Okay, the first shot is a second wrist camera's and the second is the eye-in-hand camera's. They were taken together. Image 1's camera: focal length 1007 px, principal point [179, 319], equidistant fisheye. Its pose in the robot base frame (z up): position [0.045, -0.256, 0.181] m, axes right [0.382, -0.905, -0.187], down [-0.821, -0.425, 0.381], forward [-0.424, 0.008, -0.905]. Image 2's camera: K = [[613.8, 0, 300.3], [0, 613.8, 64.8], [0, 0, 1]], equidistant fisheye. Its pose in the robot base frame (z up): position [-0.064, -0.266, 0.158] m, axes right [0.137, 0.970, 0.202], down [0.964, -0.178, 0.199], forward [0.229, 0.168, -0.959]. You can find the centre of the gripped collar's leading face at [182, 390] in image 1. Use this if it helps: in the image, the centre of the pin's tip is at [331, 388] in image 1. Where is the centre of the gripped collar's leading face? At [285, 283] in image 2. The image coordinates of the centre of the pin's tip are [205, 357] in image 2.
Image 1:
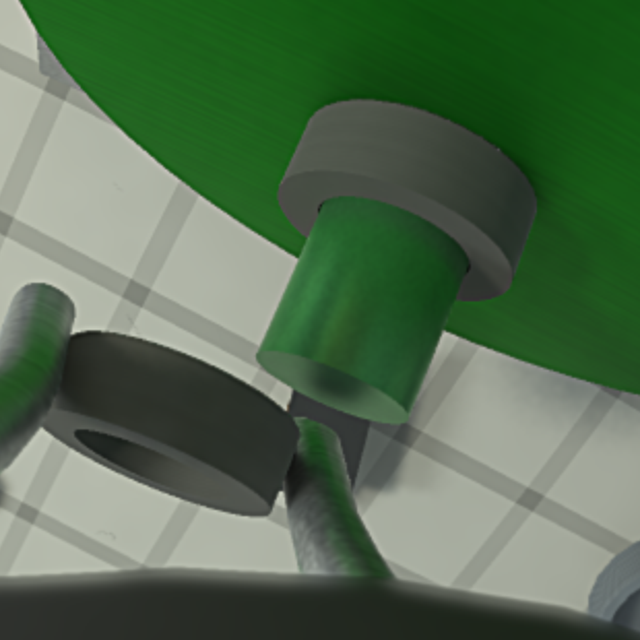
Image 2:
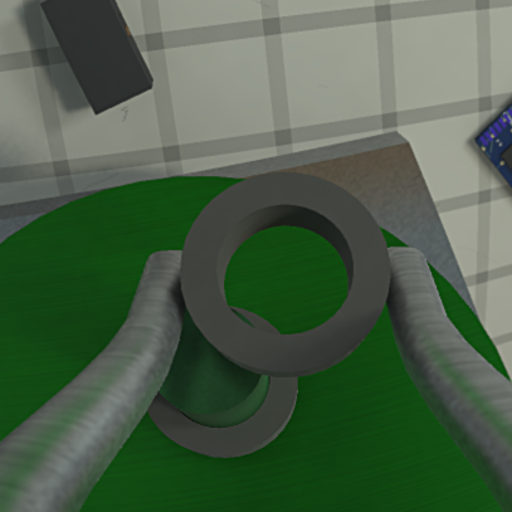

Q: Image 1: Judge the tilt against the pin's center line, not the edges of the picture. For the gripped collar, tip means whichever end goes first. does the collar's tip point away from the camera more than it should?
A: yes
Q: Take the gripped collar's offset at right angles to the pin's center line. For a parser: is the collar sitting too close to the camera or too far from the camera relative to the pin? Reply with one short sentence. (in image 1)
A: It is too far from the camera.
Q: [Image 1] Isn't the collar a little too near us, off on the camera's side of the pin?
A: No
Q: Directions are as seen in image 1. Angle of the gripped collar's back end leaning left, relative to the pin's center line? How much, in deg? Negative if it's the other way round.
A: -2.3
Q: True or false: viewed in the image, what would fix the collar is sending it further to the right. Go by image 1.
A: True
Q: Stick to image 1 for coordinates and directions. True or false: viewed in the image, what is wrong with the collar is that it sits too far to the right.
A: False
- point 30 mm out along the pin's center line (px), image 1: [221, 636]
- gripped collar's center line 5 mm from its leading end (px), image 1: [166, 428]
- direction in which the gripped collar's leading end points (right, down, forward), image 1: [0.38, -0.87, 0.31]
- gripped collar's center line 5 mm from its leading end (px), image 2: [285, 275]
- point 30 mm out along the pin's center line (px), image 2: [172, 301]
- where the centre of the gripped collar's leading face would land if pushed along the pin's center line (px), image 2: [286, 295]
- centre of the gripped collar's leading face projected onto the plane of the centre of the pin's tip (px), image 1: [203, 344]
